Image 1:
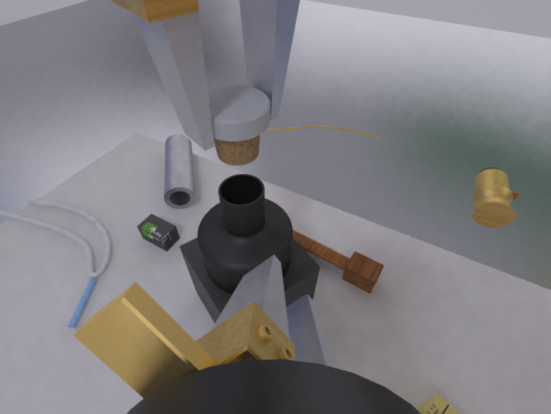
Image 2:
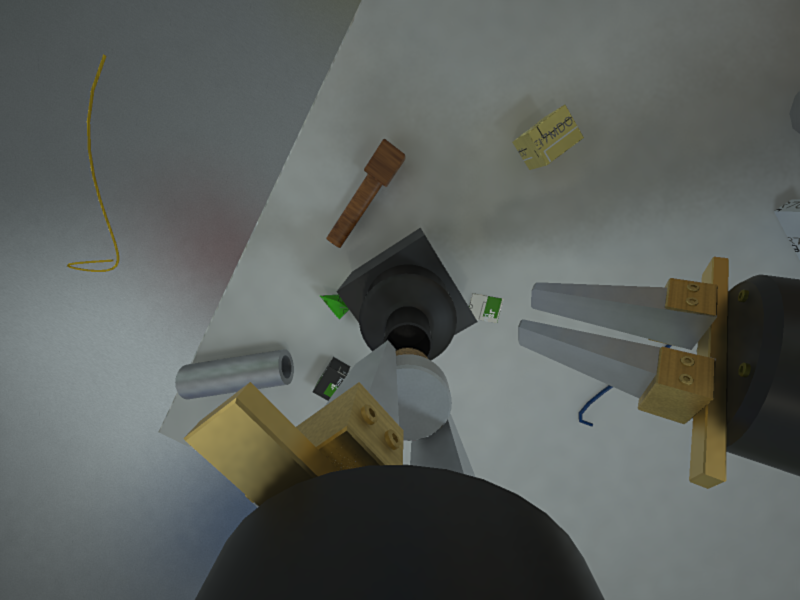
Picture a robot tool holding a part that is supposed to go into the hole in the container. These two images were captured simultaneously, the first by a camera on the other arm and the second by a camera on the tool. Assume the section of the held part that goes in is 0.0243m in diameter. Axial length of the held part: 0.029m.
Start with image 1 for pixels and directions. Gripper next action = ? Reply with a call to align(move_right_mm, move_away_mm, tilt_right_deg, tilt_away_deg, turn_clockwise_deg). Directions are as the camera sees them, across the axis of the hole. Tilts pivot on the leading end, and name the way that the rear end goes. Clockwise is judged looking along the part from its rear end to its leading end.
align(-0.1, -0.1, 0, 0, 0)
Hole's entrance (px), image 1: (241, 189)
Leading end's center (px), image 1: (238, 152)
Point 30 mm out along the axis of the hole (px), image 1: (237, 147)
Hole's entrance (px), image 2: (407, 345)
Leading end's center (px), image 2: (407, 369)
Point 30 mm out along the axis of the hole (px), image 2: (408, 372)
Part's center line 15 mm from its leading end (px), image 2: (407, 386)
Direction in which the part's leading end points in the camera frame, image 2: [0.03, -0.28, 0.96]
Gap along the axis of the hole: 26.9 mm
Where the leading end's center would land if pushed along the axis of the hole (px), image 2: (407, 345)
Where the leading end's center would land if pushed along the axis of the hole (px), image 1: (241, 189)
